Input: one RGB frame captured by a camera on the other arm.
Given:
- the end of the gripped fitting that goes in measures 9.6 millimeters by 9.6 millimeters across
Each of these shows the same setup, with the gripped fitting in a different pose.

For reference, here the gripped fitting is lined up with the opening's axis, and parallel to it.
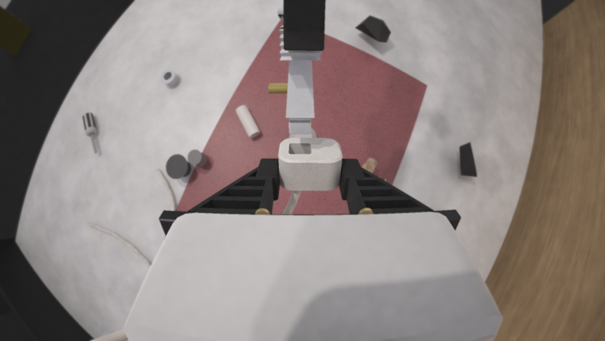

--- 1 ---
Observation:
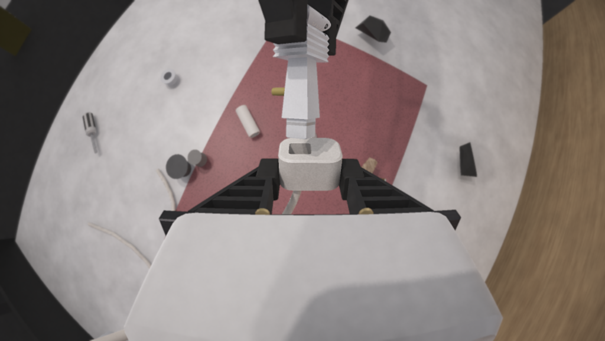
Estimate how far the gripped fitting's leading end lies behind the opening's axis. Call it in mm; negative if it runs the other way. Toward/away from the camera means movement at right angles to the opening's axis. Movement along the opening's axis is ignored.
-6.6
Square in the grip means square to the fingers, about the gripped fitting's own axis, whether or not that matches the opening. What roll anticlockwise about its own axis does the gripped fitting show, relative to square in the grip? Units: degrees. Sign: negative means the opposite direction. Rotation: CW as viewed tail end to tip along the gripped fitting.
0
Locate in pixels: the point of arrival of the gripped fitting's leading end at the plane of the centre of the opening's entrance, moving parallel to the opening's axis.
(300, 155)
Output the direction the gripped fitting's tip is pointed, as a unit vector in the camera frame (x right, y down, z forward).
[-0.02, 0.96, 0.29]

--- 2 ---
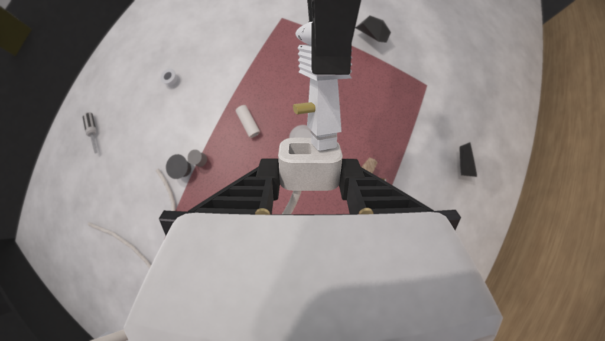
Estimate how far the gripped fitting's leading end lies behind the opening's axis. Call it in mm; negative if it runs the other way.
1.2
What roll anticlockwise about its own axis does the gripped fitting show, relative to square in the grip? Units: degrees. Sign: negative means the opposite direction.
18
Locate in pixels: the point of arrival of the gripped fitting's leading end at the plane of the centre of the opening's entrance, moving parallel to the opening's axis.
(323, 148)
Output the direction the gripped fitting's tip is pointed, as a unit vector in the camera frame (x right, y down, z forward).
[0.03, 0.85, 0.53]

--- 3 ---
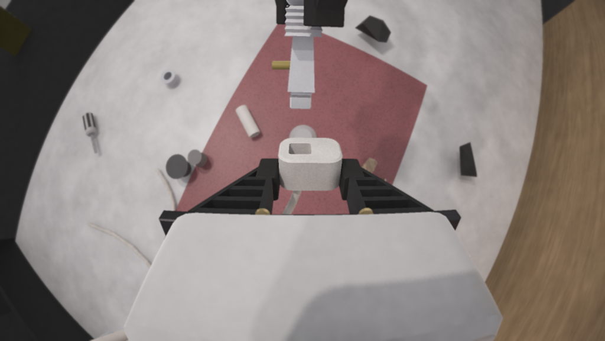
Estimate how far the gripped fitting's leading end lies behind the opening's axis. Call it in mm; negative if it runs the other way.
10.2
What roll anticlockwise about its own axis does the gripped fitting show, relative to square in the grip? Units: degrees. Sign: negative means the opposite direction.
-22
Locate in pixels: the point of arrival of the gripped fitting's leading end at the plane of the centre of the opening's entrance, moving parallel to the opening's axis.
(300, 138)
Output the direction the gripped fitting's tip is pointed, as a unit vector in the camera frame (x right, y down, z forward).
[-0.04, 0.84, 0.54]

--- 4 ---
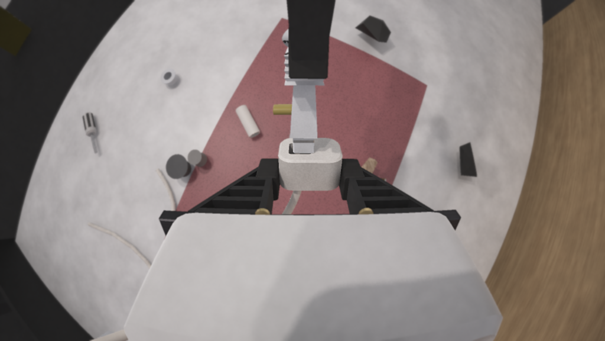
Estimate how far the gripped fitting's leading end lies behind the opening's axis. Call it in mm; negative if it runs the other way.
-0.1
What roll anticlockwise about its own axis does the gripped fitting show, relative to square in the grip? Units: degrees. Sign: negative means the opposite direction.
0
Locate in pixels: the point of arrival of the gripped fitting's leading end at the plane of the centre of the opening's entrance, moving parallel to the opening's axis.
(303, 148)
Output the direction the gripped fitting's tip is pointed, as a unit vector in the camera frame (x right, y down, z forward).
[-0.01, 0.83, 0.56]

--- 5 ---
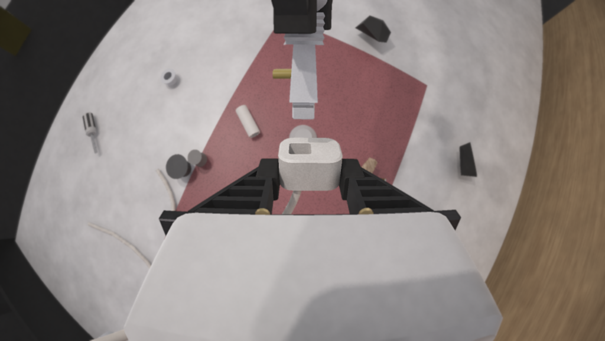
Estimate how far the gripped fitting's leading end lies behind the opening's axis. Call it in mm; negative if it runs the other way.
3.8
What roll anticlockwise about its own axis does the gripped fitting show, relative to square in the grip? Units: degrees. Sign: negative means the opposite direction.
14
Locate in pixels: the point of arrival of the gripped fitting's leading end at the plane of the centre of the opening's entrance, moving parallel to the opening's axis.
(303, 144)
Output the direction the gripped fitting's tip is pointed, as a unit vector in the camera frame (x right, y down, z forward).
[-0.01, 0.83, 0.56]
